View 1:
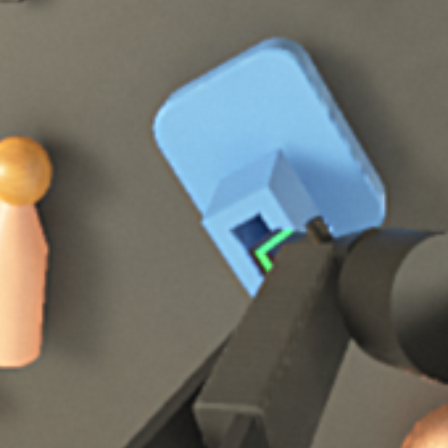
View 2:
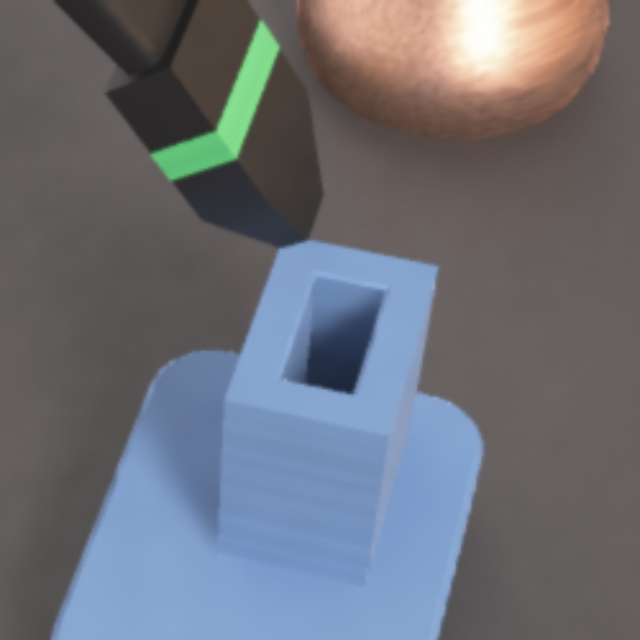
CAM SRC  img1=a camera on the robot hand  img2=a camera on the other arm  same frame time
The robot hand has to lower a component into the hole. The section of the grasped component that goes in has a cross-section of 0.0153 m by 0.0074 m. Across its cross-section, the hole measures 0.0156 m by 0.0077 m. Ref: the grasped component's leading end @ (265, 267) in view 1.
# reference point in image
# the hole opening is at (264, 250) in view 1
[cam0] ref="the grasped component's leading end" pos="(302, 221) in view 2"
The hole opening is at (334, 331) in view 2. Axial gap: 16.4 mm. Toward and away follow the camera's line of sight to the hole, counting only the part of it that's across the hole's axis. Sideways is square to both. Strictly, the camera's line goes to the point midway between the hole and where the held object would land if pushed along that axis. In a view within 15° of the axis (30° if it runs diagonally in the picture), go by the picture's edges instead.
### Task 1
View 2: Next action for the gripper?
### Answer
Swing the component's back end 34.4° right and 4.2° to the near side, pivoting on its leading end. Shift the component 4.3 mm right and 1.8 mm to the far side. Then slide it straight in.

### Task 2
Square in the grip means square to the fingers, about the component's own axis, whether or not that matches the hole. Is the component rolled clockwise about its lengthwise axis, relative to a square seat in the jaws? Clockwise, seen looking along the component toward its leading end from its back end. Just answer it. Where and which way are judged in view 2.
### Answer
No
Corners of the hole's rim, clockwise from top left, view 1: (230, 229), (260, 214), (297, 271), (268, 286)
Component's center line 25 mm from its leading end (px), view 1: (316, 279)
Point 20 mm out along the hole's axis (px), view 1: (253, 293)
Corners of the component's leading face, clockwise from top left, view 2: (297, 203), (324, 195), (308, 241), (281, 248)
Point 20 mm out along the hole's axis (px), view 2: (351, 184)
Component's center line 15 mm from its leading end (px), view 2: (220, 106)
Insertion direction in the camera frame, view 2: [0.00, 0.57, 0.82]
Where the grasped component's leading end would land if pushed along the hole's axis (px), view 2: (292, 339)
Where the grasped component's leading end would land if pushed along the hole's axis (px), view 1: (273, 234)

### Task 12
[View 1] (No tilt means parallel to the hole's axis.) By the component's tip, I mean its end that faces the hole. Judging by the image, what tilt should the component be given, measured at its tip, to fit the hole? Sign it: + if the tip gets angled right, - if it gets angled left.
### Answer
22.0°

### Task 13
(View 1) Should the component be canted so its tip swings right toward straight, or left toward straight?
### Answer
Right
